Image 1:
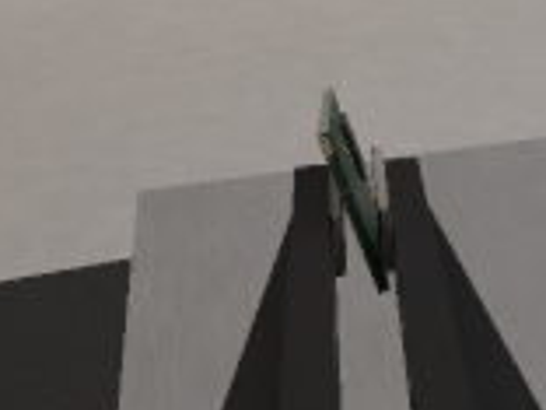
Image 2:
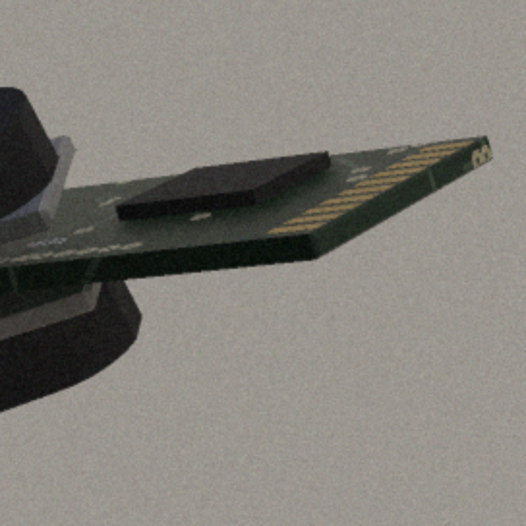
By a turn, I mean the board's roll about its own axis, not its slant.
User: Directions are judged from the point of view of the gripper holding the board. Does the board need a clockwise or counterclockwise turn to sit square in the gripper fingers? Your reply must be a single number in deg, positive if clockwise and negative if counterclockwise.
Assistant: 17
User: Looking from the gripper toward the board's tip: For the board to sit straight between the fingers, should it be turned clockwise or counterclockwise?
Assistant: Clockwise
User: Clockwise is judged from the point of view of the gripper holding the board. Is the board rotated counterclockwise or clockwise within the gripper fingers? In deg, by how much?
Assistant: Counterclockwise, 17°
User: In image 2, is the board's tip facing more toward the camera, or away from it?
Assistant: Toward
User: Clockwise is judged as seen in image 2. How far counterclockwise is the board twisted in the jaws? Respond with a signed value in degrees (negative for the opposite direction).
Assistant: -17
